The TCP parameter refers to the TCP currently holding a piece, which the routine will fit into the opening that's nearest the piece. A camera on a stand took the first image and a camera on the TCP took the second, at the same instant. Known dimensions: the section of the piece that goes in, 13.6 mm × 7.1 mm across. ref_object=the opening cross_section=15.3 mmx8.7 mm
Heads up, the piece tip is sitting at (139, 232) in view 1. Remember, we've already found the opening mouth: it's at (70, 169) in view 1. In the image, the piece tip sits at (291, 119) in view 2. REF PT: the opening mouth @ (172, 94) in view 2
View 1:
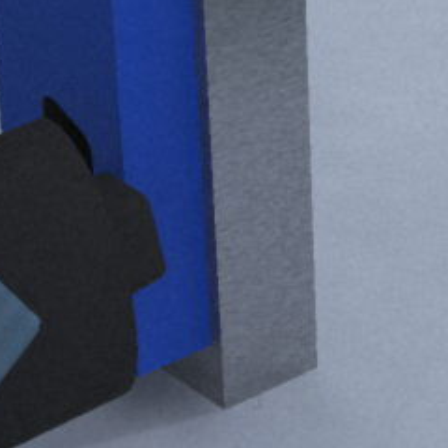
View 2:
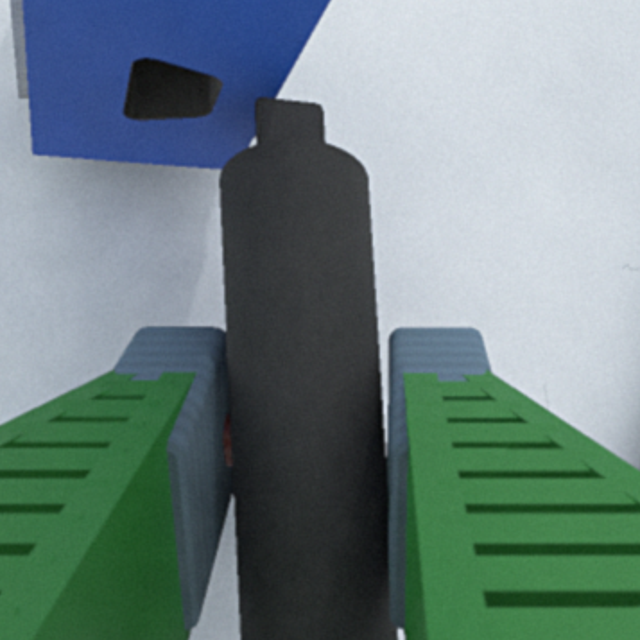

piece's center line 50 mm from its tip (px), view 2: (317, 587)
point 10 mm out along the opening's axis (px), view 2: (173, 189)
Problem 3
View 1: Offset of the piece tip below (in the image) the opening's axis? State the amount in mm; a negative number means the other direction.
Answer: 8.9
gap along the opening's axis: 0.3 mm
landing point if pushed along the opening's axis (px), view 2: (291, 116)
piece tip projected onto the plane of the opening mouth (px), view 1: (142, 231)
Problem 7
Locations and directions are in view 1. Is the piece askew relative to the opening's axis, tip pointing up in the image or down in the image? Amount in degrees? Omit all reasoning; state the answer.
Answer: up, 2°
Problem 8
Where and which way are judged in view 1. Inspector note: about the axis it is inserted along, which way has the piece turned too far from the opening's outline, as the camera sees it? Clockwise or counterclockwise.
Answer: counterclockwise
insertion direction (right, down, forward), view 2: [-0.03, -0.99, 0.13]
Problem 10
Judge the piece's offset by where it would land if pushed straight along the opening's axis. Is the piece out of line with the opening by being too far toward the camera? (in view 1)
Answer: Yes
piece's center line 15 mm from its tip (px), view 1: (22, 283)
